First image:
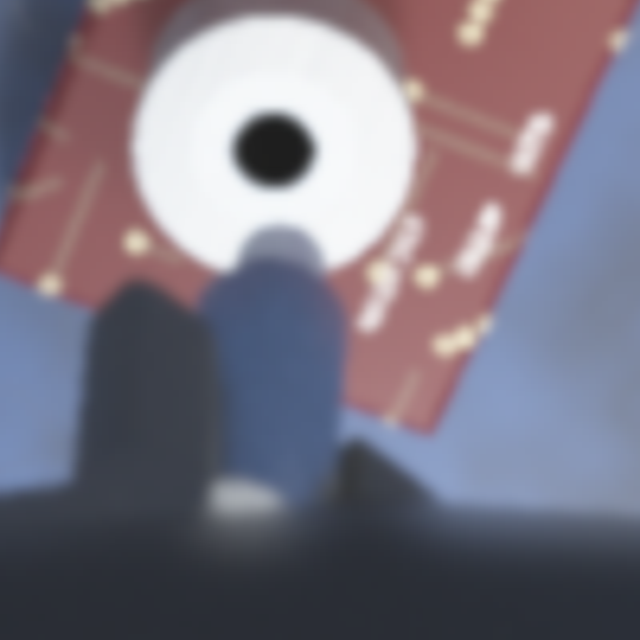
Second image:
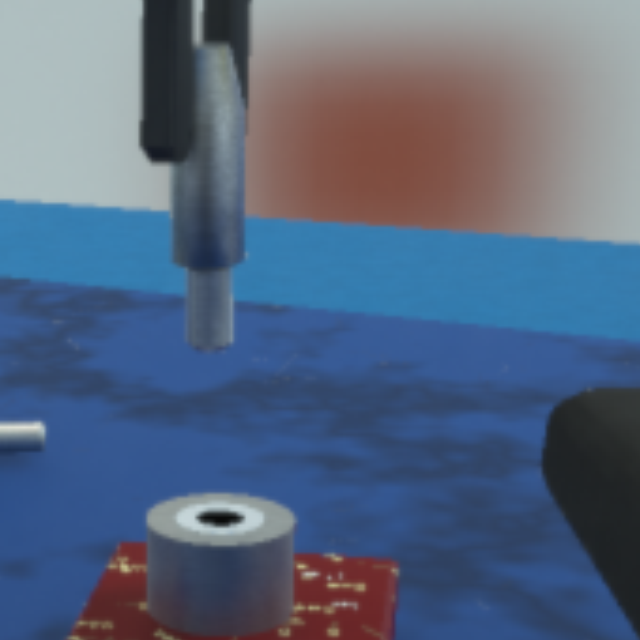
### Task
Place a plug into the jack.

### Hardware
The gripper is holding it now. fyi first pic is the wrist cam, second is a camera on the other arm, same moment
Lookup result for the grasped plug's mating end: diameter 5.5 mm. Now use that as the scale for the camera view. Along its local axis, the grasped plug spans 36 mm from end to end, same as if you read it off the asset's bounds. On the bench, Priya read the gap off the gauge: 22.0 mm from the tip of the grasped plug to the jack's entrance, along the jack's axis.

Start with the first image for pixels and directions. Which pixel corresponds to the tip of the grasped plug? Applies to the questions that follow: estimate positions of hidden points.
(281, 261)
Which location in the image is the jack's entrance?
(273, 150)
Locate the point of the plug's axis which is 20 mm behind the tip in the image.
(257, 397)
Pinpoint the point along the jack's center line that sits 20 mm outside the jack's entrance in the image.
(266, 265)
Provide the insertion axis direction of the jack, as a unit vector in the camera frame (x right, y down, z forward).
[-0.02, -0.33, 0.94]
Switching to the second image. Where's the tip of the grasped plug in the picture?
(210, 347)
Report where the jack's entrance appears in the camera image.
(219, 518)
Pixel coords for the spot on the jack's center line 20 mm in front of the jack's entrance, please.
(221, 364)
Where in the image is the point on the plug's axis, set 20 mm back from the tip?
(207, 184)
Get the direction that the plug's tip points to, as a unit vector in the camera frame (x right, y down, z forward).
[0.08, 0.93, 0.35]
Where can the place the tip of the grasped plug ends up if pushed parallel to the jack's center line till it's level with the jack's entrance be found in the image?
(209, 516)
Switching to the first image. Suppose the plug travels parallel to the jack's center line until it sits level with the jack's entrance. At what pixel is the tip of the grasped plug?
(287, 134)
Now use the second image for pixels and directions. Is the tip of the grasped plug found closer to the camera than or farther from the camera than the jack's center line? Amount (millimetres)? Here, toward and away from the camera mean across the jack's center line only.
0.6 mm farther
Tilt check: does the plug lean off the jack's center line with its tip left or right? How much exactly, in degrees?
1° right
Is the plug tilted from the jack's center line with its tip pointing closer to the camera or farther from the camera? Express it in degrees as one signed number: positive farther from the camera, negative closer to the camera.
3
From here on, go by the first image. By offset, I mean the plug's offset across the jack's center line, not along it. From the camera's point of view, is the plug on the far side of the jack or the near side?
The near side
